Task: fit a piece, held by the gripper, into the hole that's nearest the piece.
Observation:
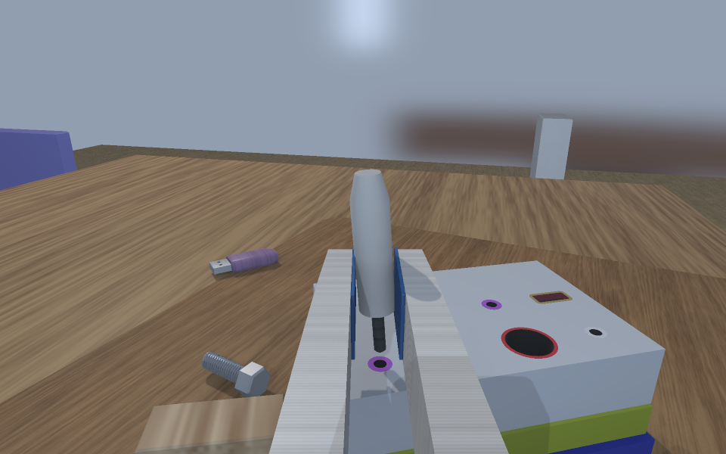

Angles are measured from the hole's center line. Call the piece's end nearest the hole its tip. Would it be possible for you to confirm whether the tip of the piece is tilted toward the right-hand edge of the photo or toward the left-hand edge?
It is tilted toward the right-hand edge.
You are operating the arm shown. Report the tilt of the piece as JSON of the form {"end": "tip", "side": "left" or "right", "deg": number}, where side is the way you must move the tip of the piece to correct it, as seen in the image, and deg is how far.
{"end": "tip", "side": "left", "deg": 4}
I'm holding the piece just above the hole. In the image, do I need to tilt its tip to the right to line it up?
No
